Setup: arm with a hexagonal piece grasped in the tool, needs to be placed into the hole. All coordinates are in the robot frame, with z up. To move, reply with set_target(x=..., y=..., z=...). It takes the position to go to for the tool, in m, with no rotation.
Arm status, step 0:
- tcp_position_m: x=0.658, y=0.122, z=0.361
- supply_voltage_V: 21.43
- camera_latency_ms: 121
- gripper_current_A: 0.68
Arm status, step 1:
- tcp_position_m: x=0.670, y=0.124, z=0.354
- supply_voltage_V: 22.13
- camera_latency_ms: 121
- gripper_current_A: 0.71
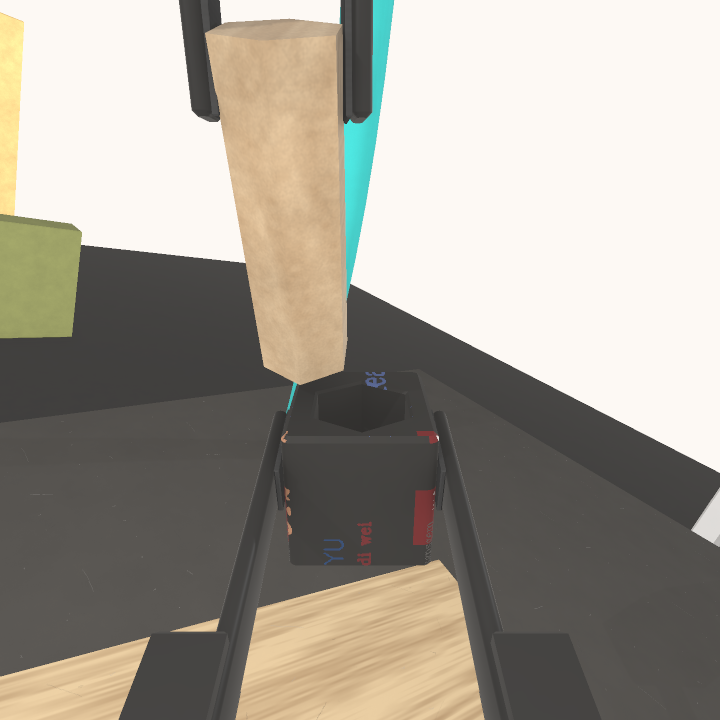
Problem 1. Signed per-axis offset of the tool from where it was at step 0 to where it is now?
x=0.012, y=0.002, z=-0.007
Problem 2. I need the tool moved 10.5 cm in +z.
set_target(x=0.670, y=0.124, z=0.459)
